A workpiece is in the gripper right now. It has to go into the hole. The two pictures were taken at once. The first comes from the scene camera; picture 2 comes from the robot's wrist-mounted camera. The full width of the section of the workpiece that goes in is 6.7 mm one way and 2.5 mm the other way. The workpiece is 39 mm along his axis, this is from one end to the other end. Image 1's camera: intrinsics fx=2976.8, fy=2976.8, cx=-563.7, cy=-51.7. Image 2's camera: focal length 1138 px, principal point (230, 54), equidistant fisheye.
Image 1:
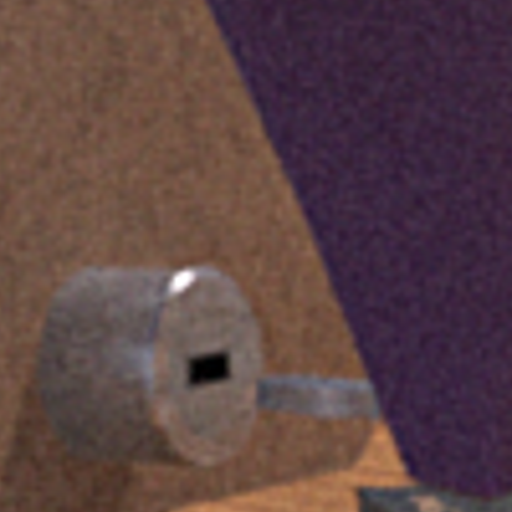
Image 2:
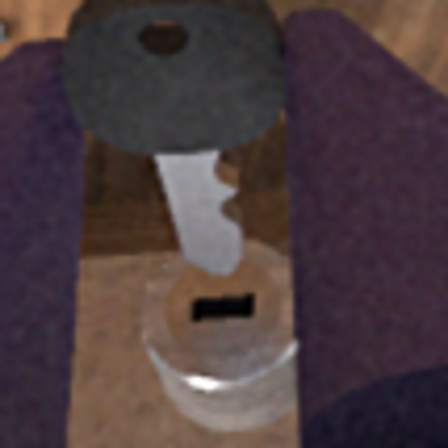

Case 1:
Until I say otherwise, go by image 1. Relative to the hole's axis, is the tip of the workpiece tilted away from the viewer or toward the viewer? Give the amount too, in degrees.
0 degrees
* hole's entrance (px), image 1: (208, 368)
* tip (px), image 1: (263, 391)
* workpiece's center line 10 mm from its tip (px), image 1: (360, 401)
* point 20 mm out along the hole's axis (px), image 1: (402, 377)
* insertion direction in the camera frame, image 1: [-0.66, 0.07, 0.75]
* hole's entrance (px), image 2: (223, 307)
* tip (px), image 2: (222, 263)
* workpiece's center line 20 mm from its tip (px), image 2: (193, 142)
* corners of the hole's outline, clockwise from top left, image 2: (190, 298), (255, 293), (256, 316), (190, 322)
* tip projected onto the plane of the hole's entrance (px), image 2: (231, 293)
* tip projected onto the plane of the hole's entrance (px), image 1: (204, 389)
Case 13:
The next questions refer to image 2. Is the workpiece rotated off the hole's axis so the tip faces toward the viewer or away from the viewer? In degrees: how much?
2 degrees toward
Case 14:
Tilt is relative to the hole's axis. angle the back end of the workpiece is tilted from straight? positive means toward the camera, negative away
-2°
